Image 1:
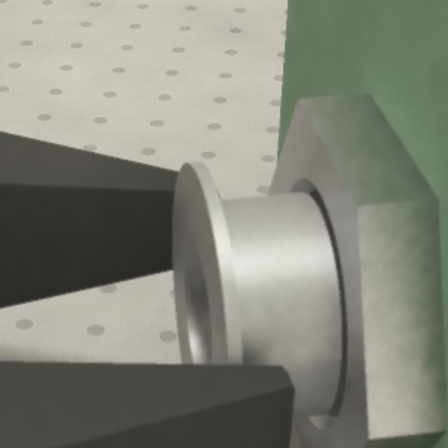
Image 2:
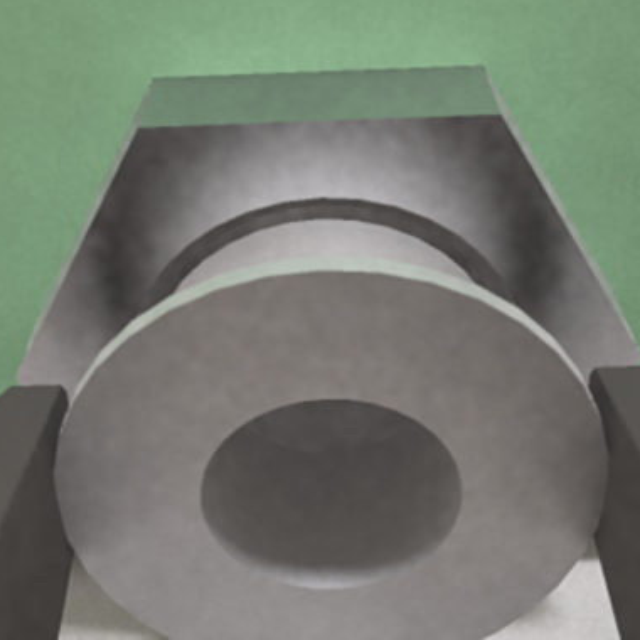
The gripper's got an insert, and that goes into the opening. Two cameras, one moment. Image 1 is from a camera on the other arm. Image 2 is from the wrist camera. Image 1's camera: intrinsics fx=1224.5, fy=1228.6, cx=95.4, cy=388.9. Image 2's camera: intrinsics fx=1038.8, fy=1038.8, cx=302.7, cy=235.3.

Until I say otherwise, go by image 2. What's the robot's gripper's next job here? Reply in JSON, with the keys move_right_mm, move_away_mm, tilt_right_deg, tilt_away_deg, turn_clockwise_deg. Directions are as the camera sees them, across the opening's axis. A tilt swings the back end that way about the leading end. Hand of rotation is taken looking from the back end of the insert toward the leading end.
{"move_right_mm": 0.1, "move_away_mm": 0.1, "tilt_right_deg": 0, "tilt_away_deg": 0, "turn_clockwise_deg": 0}
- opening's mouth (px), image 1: (310, 305)
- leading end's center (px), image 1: (309, 304)
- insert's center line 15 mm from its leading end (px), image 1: (217, 313)
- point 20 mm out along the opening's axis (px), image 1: (187, 317)
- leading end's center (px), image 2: (326, 369)
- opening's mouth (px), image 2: (327, 368)
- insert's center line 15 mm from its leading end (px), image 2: (330, 473)
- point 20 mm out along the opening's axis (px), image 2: (332, 514)
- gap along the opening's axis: 0.2 mm
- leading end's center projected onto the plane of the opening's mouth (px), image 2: (326, 368)
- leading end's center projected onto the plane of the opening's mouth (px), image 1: (310, 304)

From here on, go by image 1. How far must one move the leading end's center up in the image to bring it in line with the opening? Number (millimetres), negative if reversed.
-0.1
